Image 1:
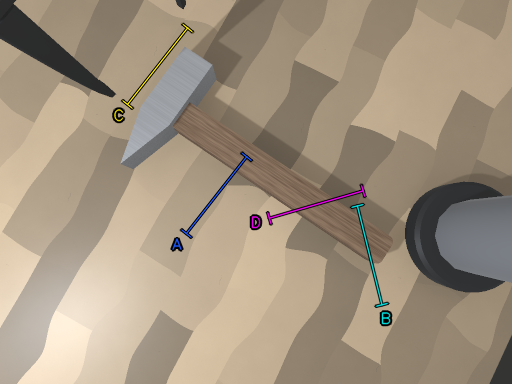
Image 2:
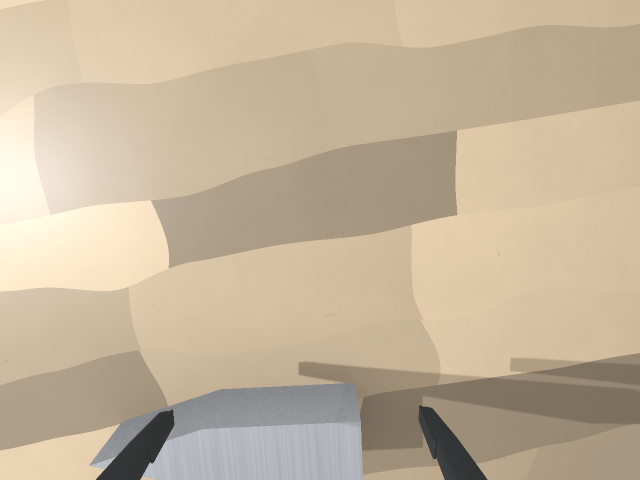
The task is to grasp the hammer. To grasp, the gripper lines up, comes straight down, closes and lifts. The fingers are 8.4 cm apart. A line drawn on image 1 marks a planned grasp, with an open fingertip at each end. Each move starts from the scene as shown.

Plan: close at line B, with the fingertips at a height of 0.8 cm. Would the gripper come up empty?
Yes

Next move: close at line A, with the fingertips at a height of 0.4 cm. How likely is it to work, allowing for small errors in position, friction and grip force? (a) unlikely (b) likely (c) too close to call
a
